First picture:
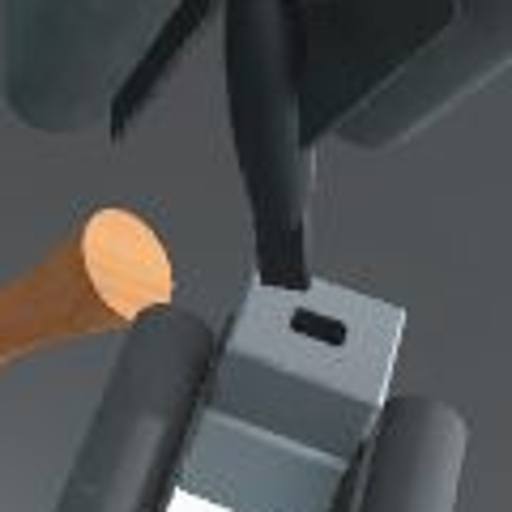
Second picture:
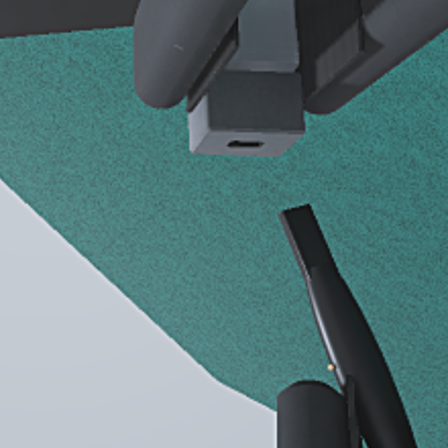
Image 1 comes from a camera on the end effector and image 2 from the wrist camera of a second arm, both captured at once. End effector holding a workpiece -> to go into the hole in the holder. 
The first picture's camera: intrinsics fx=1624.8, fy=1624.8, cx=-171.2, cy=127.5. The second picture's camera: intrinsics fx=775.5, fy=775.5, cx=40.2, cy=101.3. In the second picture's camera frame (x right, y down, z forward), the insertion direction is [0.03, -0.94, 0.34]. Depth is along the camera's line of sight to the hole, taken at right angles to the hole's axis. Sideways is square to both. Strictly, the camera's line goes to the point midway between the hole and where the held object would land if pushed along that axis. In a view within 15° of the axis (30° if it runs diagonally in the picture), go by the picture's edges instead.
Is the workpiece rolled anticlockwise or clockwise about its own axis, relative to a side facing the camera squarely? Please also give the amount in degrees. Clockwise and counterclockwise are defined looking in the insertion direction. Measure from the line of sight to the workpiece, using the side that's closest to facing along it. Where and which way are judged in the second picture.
Hard to tell from this view: somewhere between 35° clockwise and 5° clockwise. I'd look again from closer, or from another side.
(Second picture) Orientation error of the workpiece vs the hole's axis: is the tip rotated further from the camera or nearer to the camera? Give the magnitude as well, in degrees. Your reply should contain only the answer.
0°
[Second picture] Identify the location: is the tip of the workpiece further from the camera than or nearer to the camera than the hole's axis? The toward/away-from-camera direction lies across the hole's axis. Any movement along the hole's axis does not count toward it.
nearer
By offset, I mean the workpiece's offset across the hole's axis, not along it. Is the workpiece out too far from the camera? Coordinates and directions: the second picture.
No
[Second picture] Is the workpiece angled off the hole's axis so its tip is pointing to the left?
yes
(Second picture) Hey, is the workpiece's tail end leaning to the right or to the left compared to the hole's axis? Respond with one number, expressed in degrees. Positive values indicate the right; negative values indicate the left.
17
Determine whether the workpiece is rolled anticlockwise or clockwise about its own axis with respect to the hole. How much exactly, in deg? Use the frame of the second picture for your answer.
Hard to tell from this view: probably between 4° clockwise and 24° anticlockwise. A closer look or another angle would help.
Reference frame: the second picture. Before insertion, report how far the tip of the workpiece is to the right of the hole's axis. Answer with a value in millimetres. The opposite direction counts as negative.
5.7
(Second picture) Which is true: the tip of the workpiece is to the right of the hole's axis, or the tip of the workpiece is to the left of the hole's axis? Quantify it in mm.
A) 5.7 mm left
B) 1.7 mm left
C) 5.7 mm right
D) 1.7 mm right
C
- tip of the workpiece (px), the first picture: (287, 279)
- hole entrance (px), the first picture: (318, 326)
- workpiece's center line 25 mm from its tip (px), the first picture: (267, 56)
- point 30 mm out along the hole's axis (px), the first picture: (424, 80)
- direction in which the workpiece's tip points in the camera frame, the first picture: [0.24, 0.71, 0.66]
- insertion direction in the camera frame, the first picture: [-0.06, 0.71, 0.70]
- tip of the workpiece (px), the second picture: (293, 209)
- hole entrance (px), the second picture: (245, 144)
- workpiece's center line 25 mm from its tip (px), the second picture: (376, 407)
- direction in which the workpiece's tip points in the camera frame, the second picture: [-0.25, -0.87, 0.42]
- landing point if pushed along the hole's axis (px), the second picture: (287, 133)
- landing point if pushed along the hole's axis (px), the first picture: (256, 356)
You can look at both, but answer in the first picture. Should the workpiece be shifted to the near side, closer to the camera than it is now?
No
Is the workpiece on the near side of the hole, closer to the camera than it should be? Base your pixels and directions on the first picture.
Yes
